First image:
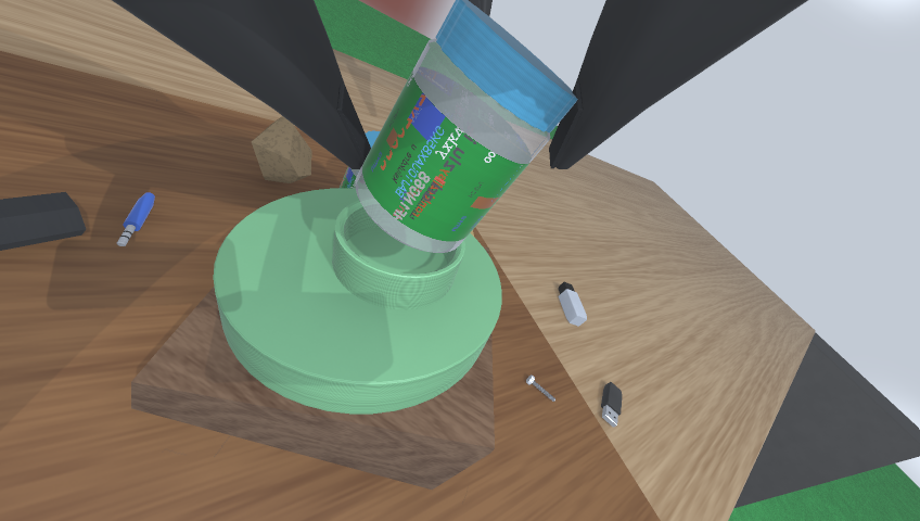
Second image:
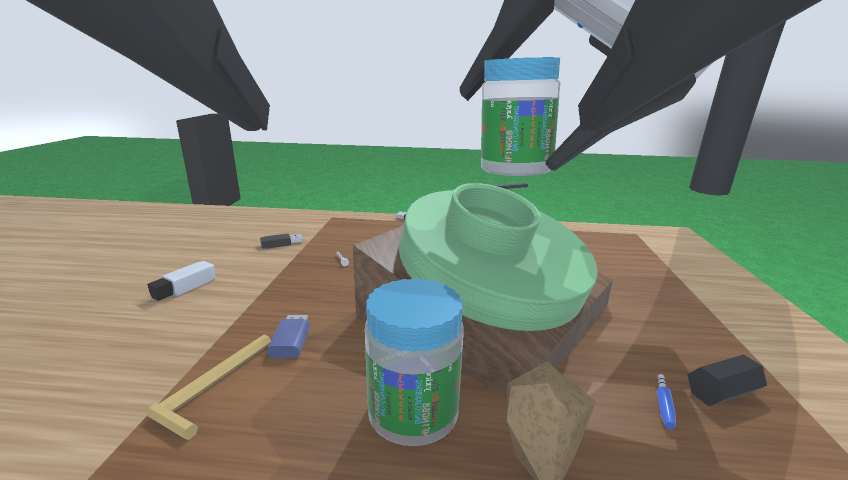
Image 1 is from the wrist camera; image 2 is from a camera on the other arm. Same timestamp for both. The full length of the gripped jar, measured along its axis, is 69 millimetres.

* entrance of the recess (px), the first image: (403, 231)
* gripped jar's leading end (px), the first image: (410, 210)
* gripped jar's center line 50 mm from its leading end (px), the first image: (484, 102)
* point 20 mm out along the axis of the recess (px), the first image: (411, 195)
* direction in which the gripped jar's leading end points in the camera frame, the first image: [-0.56, 0.63, 0.54]
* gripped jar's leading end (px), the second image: (516, 168)
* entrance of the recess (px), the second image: (497, 203)
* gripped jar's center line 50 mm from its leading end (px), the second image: (520, 91)
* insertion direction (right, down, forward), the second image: [-0.21, 0.83, 0.52]
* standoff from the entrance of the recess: 22.3 mm
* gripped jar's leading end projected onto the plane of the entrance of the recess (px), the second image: (506, 197)
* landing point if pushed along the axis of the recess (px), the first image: (400, 252)

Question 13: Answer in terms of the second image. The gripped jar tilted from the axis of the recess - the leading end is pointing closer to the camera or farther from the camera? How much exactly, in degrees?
closer, 7°

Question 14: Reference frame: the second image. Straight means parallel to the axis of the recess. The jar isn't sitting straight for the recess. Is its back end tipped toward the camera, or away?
Away

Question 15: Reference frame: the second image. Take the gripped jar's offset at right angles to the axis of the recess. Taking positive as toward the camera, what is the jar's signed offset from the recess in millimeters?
-14.9 mm
